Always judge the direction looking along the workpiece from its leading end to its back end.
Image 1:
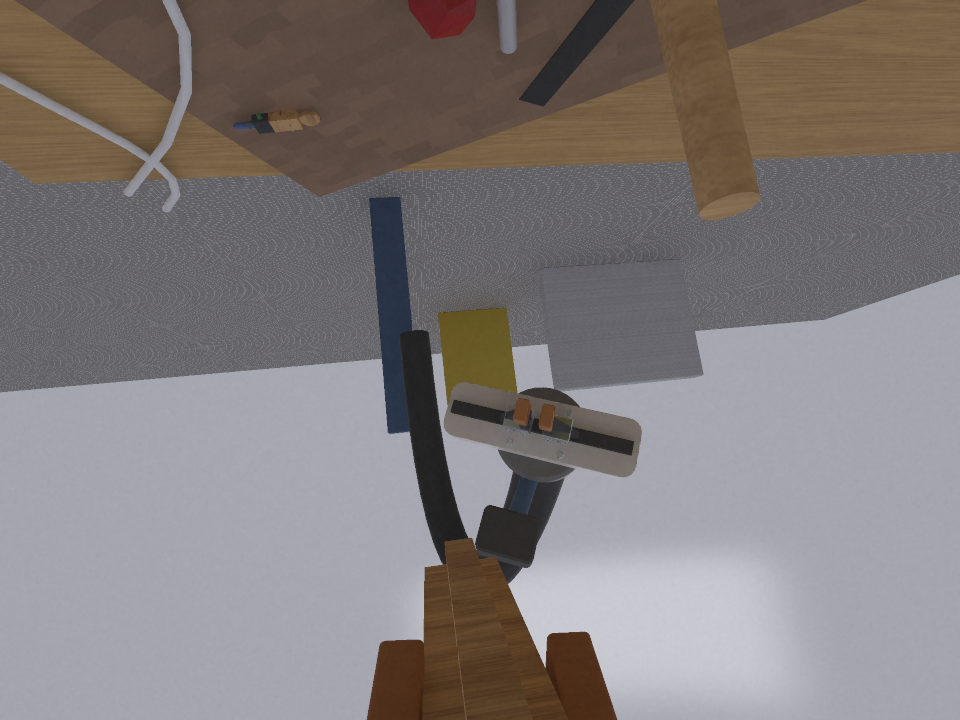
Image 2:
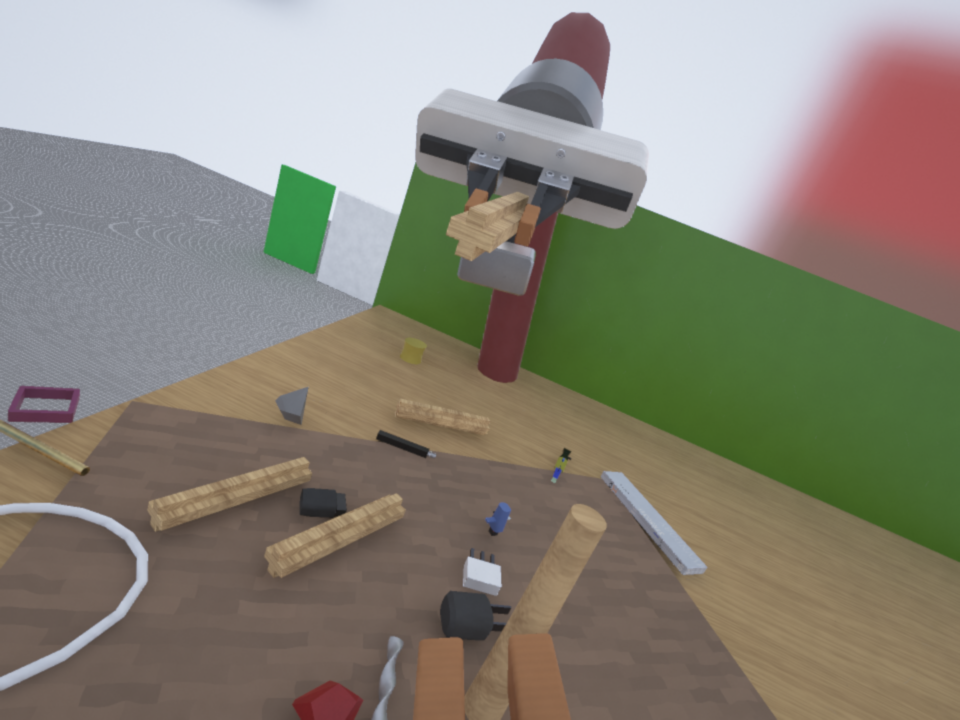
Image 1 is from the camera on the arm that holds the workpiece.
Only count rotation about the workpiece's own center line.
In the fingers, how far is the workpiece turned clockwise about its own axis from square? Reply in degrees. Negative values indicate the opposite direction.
5
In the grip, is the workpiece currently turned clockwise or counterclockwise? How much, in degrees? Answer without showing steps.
clockwise, 5 deg
